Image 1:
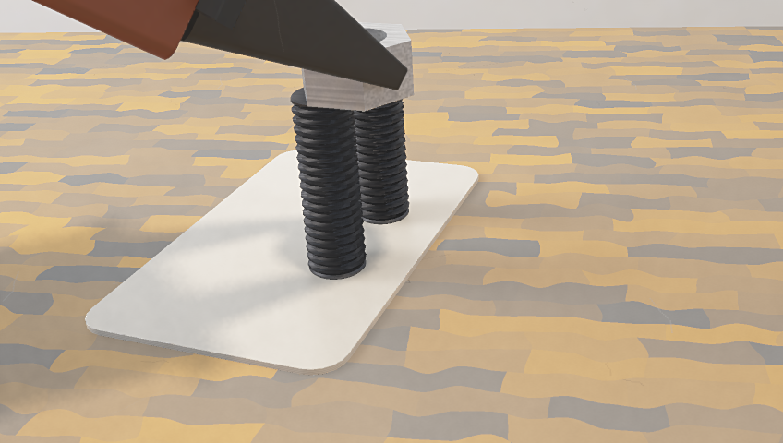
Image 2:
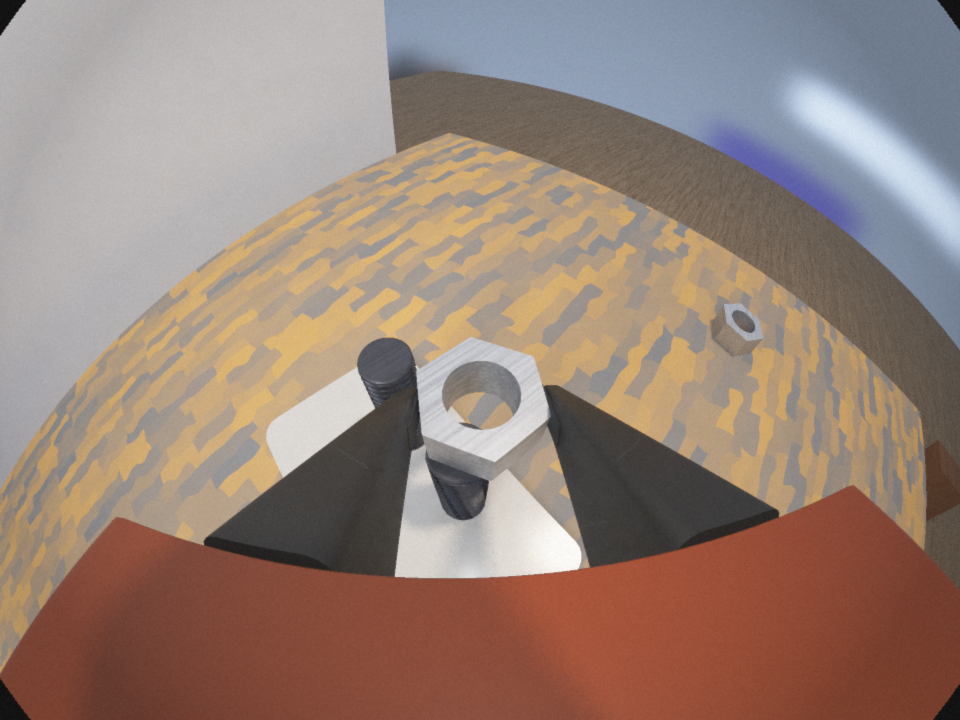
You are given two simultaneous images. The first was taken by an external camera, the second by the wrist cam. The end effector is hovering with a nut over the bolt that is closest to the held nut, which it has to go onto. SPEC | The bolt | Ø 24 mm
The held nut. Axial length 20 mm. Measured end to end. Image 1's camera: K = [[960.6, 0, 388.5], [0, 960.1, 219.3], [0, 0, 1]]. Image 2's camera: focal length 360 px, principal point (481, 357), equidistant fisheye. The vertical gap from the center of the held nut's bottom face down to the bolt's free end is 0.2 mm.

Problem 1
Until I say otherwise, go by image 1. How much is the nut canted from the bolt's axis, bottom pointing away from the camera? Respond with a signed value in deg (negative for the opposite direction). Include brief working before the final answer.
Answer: If it were straight, the nut would be seen about 71° from end-on
It's seen about 71° from end-on
Its top leans 71 - 71 = 0°
=> 0
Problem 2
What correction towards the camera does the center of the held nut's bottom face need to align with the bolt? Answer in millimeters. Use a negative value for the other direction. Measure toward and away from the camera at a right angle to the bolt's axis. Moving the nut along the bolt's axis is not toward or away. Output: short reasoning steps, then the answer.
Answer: Image 1: bottom at (357, 91), bolt at (321, 93)
Image 2: bottom at (480, 421), bolt at (459, 451)
Let g be the gap along the axis, d the offset away from image 1's camera, and s the offset to the right in image 1
s ≈ 13.3 mm
In image 1 it looks -0.5 mm out along the axis: 0.95 g + 0.32 d - 0.01 s = -0.5
In image 2 it looks 8.1 mm across the axis (right is positive): -0.86 d + 0.5 s = 8.1
Solving: g = 0.2 mm, d = -1.7 mm
=> -1.7
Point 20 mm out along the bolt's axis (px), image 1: (316, 40)
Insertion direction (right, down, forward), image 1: [0.06, 0.89, 0.45]
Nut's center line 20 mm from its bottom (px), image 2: (481, 394)
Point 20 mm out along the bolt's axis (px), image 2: (457, 427)
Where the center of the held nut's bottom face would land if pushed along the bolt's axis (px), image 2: (480, 422)
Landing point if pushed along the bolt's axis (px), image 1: (357, 91)
